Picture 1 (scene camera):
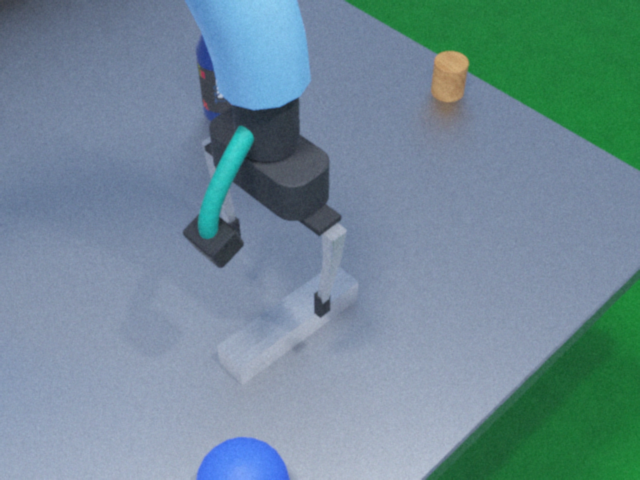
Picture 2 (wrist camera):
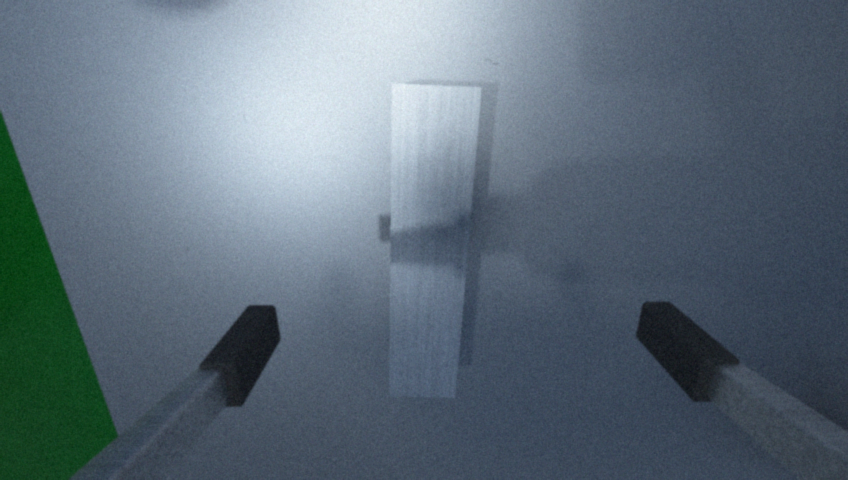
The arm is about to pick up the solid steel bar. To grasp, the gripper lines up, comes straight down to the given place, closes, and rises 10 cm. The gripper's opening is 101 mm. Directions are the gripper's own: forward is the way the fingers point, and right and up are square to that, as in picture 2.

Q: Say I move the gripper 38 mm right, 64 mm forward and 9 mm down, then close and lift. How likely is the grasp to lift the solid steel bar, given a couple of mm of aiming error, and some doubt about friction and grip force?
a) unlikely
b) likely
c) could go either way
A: a

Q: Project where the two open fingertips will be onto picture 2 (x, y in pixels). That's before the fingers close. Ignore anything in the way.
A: (416, 259) and (643, 257)

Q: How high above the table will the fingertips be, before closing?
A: 15 mm

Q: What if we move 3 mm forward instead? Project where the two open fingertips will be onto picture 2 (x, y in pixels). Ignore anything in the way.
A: (282, 316) and (633, 313)

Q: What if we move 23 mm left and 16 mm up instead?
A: (186, 272) and (564, 269)

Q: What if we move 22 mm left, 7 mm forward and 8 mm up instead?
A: (208, 286) and (556, 283)

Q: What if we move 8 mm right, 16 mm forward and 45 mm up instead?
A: (306, 152) and (666, 150)

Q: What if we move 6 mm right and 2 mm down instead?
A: (300, 328) and (657, 325)

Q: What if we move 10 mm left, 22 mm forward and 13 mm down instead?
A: (277, 321) and (569, 318)

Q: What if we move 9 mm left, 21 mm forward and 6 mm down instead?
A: (276, 302) and (575, 300)

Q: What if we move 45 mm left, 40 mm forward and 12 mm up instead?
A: (189, 236) and (466, 234)
